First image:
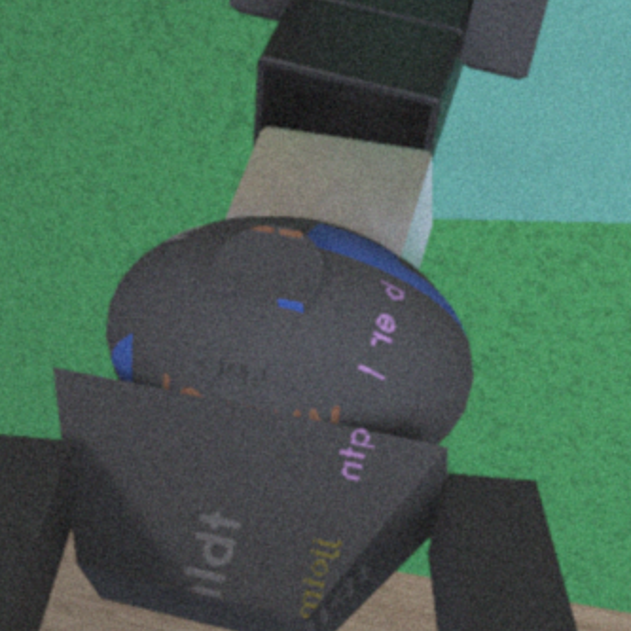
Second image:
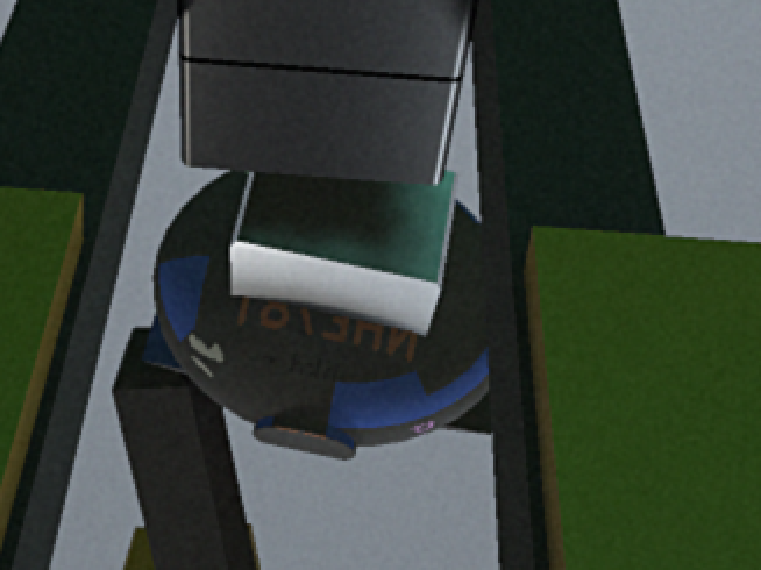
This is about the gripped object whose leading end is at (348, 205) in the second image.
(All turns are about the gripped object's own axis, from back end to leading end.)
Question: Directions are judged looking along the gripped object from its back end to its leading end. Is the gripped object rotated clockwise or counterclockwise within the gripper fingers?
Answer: counterclockwise

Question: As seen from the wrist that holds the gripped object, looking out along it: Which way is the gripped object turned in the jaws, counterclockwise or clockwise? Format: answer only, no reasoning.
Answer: counterclockwise

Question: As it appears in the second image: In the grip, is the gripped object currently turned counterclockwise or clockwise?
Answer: clockwise

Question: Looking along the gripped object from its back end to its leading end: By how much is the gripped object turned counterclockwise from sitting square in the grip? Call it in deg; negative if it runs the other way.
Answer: 10
